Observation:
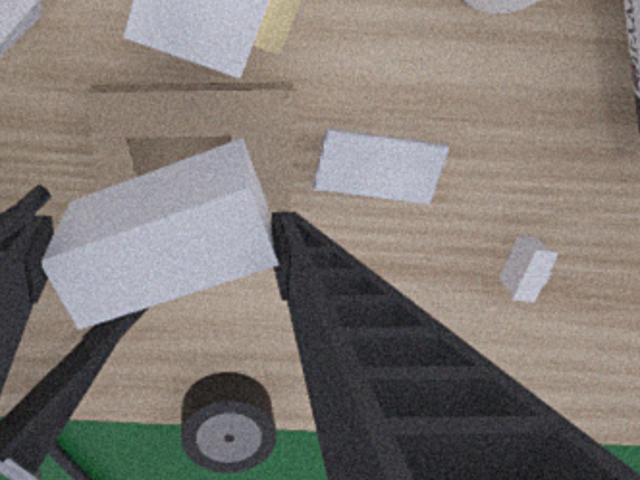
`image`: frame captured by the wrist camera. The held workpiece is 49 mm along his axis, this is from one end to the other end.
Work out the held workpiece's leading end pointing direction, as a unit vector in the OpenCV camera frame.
[0.04, -0.46, 0.89]
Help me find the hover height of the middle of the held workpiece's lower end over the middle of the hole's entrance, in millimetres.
27.8 mm
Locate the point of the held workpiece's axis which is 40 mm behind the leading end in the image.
x=160, y=247
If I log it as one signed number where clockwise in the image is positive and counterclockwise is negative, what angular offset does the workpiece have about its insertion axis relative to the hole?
-20.8°
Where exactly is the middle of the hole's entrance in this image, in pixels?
x=179, y=162
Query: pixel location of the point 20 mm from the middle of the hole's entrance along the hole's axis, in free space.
x=178, y=182
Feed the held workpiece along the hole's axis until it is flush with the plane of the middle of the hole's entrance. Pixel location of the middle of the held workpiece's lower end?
x=172, y=162
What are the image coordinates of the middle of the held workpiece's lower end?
x=170, y=190
